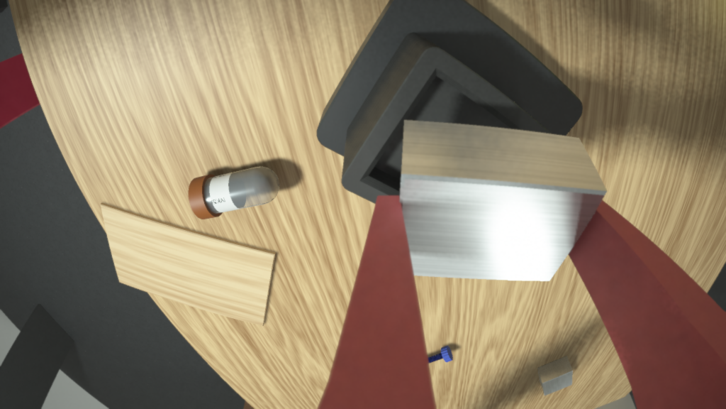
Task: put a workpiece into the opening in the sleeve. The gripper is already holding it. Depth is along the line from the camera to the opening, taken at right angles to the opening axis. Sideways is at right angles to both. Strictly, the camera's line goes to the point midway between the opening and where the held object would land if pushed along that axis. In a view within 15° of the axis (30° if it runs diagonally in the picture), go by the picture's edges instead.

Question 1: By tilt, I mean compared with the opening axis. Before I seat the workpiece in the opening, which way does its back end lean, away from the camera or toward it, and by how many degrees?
Away from the camera, by 6 degrees.
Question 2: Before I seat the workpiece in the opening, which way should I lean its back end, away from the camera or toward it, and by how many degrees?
Toward the camera, by 6 degrees.
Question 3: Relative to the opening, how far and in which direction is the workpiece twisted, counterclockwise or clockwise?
It's twisted 31° counterclockwise.
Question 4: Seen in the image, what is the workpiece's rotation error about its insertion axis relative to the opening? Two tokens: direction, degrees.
anticlockwise 31
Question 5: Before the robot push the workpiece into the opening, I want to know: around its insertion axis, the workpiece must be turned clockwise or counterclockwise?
Clockwise
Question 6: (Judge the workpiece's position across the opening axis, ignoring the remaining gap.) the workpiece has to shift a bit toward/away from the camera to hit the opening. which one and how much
away, 1.5 mm
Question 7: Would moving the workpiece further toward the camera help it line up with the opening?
No
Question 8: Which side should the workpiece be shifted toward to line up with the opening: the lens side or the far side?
the far side
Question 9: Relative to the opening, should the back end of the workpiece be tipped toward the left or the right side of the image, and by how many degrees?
Toward the right side, 13 degrees
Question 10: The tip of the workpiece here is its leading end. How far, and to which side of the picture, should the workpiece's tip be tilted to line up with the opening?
13° to the left
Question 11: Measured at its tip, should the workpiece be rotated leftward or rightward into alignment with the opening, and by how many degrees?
Leftward, 13°
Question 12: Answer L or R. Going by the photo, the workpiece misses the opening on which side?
R
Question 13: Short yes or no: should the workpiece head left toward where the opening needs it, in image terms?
Yes
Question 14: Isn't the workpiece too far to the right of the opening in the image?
Yes
